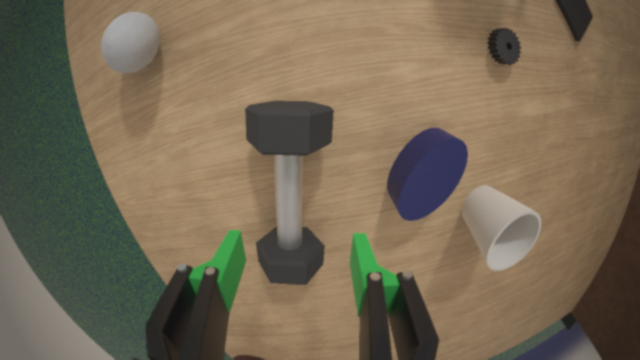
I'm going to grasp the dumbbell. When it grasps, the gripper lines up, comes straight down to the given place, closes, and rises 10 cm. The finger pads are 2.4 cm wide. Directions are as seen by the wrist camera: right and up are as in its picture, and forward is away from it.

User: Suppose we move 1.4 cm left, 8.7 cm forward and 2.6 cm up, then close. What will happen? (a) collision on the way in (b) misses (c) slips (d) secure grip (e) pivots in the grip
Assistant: d

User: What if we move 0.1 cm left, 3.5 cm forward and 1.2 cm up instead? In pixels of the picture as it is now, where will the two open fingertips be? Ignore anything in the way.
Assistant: (256, 218) and (344, 220)

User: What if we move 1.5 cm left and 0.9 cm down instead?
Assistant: (221, 258) and (324, 263)

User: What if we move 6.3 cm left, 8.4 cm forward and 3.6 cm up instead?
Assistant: (208, 183) and (271, 185)

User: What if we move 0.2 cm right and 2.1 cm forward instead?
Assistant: (256, 237) and (350, 239)
